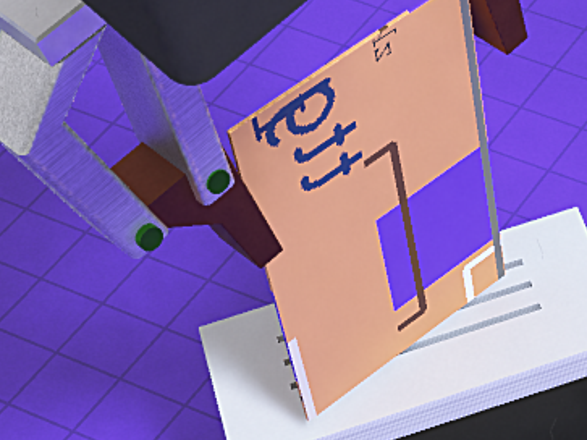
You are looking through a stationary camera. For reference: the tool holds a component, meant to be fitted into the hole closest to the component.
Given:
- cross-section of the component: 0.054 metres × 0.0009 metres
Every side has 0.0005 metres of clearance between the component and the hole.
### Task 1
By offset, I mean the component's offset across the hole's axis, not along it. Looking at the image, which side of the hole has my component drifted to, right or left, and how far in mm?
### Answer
Left, 1.6 mm
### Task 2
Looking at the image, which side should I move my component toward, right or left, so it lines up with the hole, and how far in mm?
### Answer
Right, 1.6 mm
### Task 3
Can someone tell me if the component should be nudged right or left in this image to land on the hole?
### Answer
It should be nudged right.
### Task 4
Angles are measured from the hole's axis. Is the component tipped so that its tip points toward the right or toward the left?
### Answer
Its tip points toward the left.
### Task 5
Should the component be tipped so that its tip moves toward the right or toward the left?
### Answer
Its tip should move toward the right.
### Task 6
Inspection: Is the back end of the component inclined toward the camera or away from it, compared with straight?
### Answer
The back end is inclined 4.8° toward the camera.
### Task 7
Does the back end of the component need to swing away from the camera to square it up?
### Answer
Yes
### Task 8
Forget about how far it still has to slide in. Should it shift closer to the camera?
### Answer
No
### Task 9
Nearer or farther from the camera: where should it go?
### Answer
farther
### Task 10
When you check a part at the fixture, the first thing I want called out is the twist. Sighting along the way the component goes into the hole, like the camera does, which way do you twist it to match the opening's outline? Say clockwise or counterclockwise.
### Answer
clockwise
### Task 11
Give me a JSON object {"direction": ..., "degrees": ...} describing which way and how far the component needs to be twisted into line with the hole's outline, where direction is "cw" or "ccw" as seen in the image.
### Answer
{"direction": "cw", "degrees": 26.0}
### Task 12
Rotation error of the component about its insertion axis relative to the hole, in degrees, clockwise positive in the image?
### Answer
-26.0
